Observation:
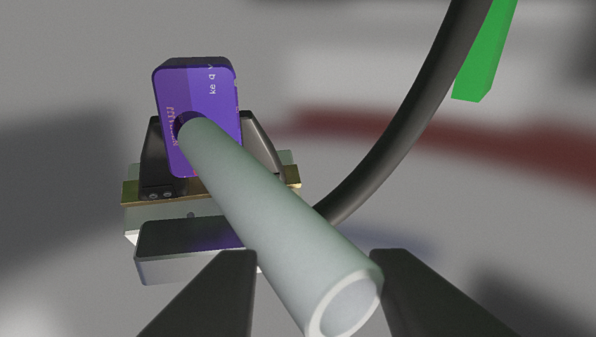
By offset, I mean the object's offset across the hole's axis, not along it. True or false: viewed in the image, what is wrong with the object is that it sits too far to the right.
True

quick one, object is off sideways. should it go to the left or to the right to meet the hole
to the left

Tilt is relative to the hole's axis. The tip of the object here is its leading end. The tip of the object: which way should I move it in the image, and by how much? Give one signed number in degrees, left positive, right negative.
-17°

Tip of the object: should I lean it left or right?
Right.

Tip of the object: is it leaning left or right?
Left.

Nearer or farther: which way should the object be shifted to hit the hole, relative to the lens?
Farther

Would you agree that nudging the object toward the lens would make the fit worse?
Yes

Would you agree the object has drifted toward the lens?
Yes
